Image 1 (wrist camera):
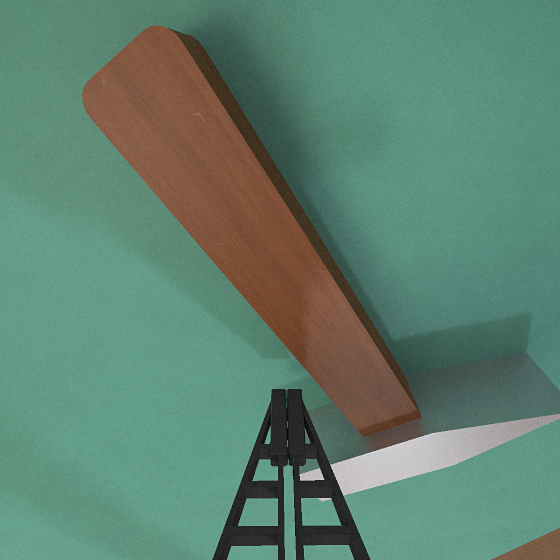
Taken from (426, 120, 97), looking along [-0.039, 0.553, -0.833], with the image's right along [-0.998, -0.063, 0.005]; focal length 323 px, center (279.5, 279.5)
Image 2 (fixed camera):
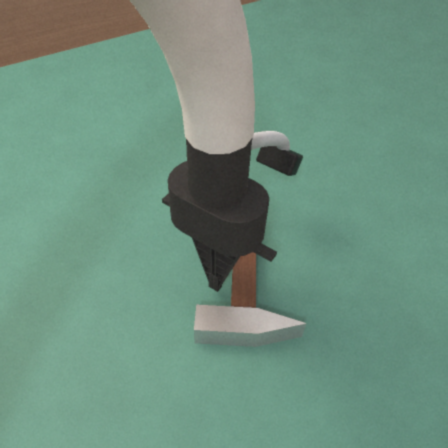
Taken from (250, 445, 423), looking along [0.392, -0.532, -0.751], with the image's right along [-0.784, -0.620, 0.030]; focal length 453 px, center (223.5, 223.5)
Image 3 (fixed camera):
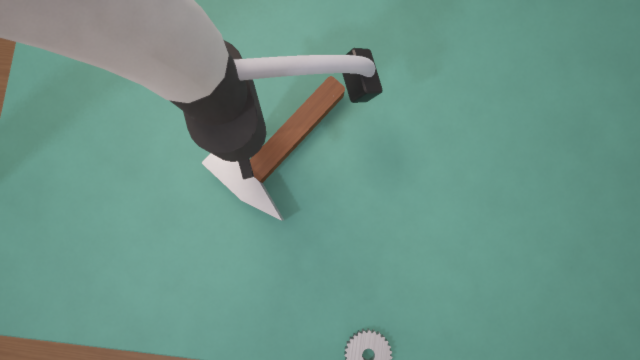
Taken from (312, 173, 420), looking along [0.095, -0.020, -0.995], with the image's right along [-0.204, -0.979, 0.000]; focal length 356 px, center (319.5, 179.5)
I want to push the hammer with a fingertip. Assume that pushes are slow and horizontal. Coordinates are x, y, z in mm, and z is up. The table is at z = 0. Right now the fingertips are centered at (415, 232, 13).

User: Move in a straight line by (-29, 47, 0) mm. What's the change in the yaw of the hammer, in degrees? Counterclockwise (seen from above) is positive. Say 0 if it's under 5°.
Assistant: 32

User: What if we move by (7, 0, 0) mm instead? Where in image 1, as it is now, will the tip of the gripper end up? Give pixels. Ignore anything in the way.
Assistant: (268, 394)
